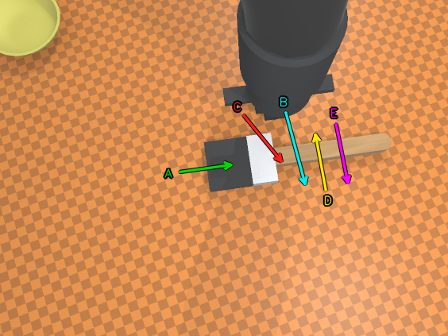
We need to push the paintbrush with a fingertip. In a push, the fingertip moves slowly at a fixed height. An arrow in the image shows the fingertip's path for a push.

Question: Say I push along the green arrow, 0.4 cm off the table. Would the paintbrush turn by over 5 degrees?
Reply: No.
